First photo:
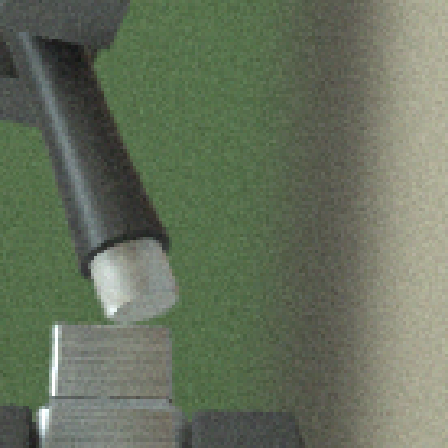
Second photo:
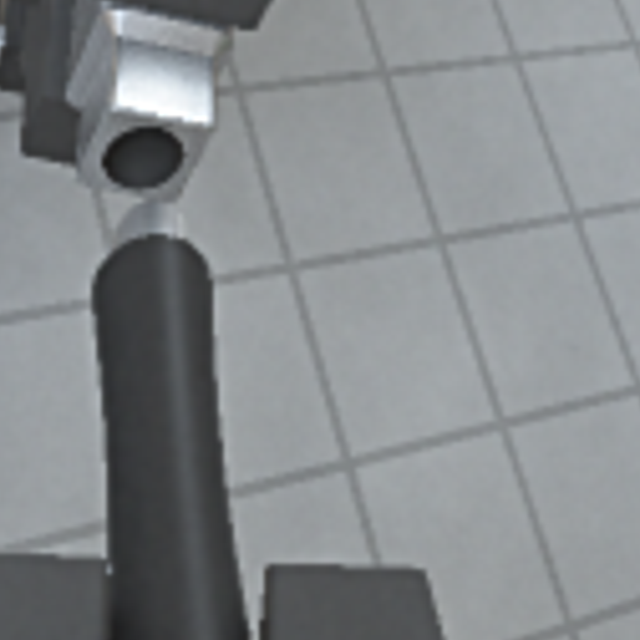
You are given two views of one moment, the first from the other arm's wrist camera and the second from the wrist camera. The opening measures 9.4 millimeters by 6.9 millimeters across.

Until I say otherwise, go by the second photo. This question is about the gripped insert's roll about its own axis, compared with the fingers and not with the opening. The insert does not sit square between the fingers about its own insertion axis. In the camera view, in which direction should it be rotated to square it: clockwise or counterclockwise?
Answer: Counterclockwise
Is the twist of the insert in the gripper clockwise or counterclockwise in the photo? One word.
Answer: clockwise
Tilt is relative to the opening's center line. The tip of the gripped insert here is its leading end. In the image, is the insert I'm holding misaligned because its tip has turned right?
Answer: No
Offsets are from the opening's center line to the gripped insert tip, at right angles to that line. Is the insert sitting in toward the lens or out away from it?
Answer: out
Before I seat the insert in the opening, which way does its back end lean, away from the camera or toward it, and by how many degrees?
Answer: Toward the camera, by 18 degrees.
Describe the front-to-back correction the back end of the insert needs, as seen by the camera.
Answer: Leaning away from the camera
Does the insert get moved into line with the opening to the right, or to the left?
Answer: left
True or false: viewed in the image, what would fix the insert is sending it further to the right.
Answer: False
